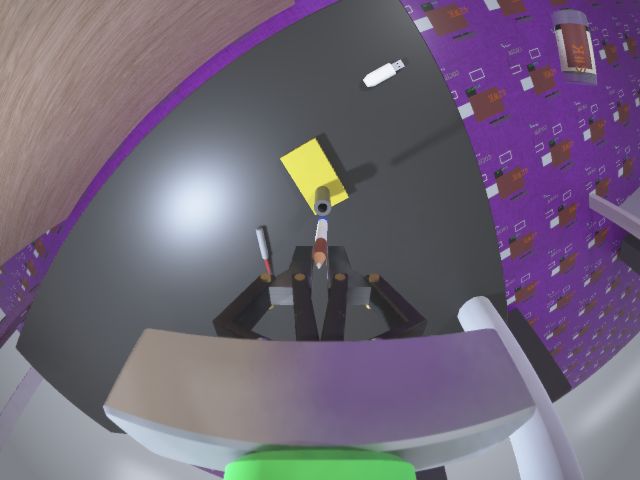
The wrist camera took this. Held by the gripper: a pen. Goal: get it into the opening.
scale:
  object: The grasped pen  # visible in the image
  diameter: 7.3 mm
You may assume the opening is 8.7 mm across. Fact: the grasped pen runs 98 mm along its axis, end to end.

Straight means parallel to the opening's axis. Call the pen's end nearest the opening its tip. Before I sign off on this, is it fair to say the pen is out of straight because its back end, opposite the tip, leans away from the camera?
No
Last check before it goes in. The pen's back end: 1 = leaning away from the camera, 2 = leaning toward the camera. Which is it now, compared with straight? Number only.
2
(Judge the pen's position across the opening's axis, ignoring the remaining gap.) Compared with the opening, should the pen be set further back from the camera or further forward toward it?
Further forward
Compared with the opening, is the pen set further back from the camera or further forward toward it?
Further back
